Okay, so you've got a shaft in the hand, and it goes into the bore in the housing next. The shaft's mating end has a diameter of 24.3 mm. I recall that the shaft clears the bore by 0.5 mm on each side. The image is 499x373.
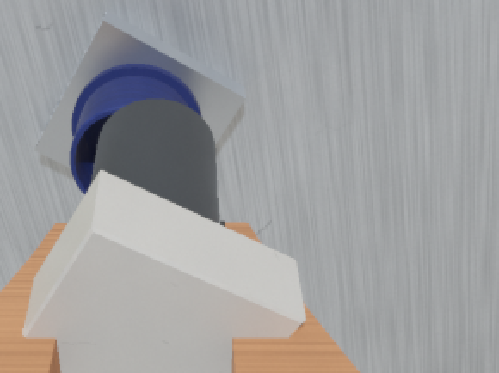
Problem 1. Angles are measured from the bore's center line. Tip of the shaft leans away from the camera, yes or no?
No

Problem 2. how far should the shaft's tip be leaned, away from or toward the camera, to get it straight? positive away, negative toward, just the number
+6°

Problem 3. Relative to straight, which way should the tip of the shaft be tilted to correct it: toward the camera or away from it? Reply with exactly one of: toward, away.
away

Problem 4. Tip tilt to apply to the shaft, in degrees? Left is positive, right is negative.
-2°

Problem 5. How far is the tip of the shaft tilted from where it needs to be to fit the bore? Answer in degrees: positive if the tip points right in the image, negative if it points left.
-2°

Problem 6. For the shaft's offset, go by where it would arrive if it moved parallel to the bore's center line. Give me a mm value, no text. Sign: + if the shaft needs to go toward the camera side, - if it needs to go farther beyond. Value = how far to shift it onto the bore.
-9

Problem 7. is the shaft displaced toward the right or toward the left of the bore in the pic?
toward the right
